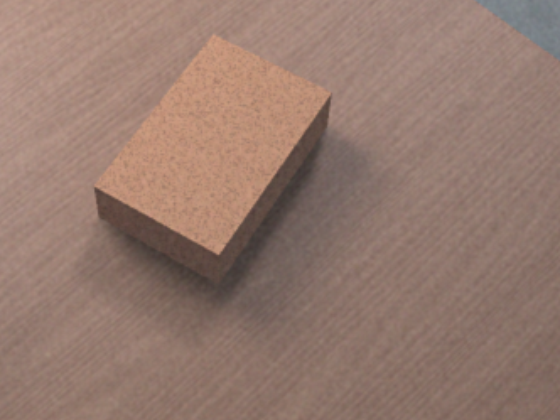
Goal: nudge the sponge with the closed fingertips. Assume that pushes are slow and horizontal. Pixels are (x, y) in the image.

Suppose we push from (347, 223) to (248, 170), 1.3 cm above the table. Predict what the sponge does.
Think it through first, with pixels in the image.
In the image, it goes mostly left.
The center of mass is at (215, 154).
The push's line passes through the center of mass.
Pushing left, through the center of mass, slides it with almost no turn.
Answer: It slides along with almost no turn.
